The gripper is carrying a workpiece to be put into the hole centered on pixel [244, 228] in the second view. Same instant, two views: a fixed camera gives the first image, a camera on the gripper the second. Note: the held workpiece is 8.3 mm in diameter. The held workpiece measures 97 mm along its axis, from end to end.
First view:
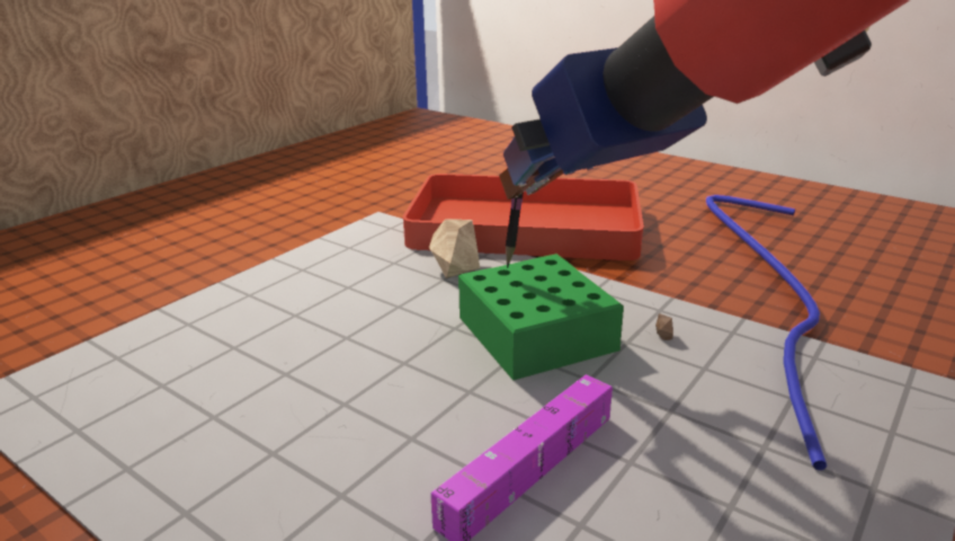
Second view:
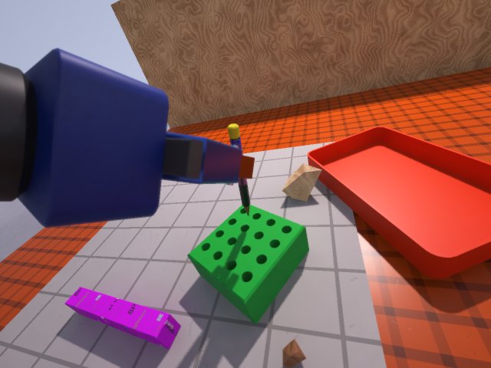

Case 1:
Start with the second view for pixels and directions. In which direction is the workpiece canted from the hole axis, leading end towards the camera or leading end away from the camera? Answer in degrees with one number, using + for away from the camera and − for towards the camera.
6

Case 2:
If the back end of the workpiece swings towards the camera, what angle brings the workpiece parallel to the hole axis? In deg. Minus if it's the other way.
-6

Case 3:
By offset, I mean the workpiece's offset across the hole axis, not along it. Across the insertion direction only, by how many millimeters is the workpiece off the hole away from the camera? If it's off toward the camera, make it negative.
+7 mm

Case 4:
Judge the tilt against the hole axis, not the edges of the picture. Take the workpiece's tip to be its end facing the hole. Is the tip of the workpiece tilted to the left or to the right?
The tip is tilted to the left.

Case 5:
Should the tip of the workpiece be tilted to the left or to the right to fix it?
The tip should be tilted to the right.

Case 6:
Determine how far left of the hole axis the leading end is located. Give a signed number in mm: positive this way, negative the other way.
-8

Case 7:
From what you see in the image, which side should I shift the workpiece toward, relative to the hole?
The left
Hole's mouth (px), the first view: (516, 283)
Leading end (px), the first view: (507, 268)
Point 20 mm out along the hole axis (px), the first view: (516, 257)
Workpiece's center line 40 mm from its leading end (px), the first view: (515, 212)
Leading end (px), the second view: (248, 215)
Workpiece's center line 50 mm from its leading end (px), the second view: (241, 176)
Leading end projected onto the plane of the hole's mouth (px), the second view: (250, 221)
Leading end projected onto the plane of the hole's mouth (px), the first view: (507, 278)

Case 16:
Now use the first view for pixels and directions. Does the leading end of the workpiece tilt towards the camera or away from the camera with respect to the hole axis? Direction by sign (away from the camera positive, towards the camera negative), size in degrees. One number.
-6

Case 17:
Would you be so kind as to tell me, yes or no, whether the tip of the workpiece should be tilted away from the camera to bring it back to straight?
Yes
